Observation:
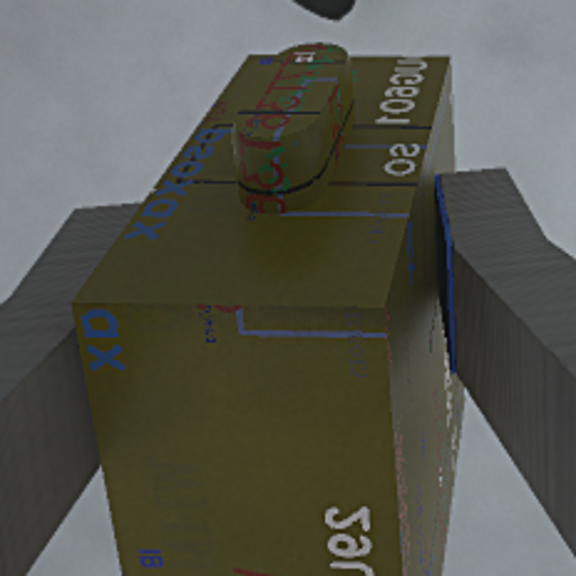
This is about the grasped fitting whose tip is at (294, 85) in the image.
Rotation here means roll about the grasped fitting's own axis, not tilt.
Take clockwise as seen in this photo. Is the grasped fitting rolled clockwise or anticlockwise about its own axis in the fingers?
clockwise
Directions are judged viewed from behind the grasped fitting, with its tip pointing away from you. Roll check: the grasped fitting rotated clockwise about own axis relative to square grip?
no
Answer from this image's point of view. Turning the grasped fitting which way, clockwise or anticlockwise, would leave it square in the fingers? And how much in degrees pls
12.9 degrees anticlockwise
